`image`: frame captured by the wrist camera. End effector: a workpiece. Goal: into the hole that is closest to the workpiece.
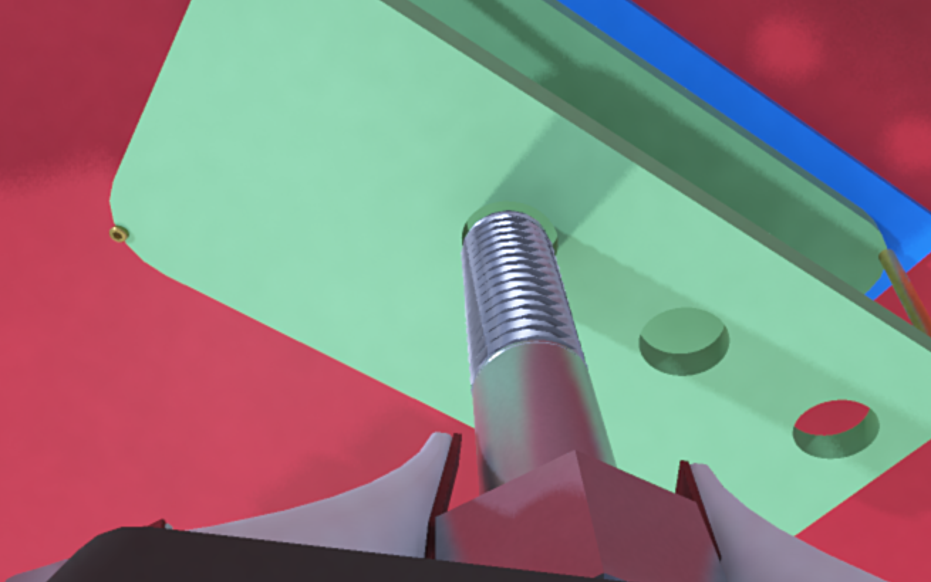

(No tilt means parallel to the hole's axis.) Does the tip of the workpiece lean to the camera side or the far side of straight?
It leans to the far side, by 9°.
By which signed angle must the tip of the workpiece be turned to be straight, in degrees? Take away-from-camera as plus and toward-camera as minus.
-9°
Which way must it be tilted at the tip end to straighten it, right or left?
right
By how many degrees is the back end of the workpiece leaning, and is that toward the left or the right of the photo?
9°, toward the right.
